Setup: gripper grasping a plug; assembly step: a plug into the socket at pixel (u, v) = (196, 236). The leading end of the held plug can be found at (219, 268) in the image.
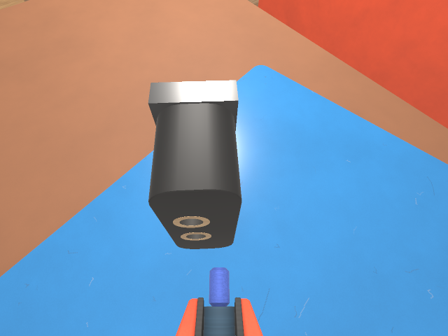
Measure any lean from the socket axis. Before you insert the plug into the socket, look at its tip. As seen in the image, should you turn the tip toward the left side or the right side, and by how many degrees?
The left side, 2 degrees
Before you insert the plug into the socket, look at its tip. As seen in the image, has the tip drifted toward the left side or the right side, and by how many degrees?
The right side, 2 degrees
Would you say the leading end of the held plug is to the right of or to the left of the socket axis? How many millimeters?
right, 10 mm
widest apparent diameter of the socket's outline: 20 px
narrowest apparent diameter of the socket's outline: 5 px
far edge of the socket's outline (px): (196, 239)
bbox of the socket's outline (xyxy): [186, 233, 205, 239]
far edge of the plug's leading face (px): (219, 269)
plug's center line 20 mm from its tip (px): (219, 324)
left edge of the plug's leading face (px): (212, 268)
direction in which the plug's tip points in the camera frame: [0.00, -0.88, 0.47]
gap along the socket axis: 13 mm
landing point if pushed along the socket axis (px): (218, 237)
